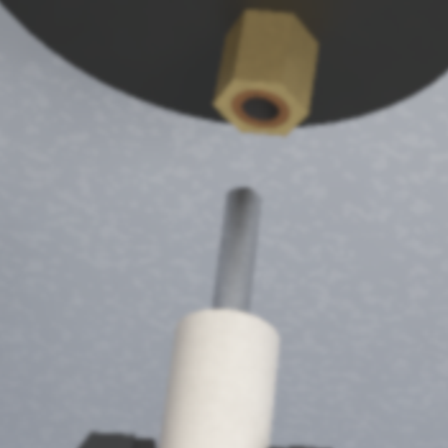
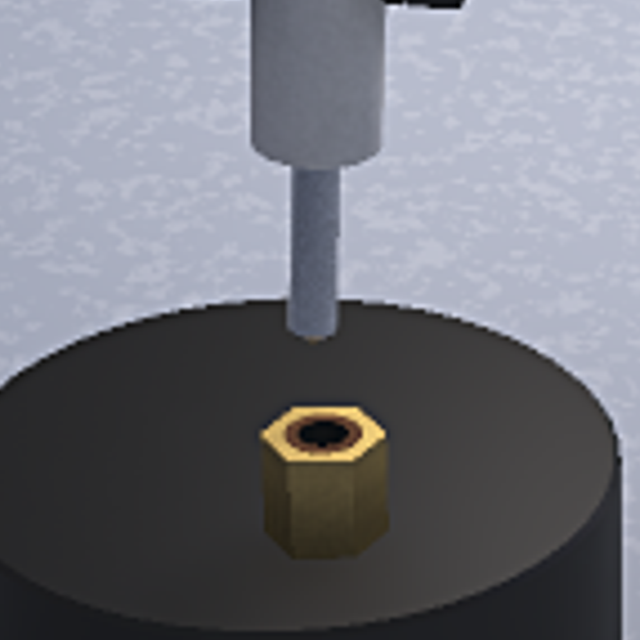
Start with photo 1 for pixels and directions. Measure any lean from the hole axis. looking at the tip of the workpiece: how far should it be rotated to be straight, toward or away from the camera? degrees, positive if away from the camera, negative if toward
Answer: -2°
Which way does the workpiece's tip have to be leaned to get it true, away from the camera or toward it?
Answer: Toward
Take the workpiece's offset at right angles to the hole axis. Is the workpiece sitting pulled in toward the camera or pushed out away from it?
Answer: Pushed out away from the camera, 1 mm.
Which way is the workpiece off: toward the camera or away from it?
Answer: Away from the camera, 1 mm.
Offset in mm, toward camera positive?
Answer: -1 mm
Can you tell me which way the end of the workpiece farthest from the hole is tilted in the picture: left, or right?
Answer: Right
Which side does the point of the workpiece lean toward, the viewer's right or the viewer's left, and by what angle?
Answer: The viewer's left, 2°
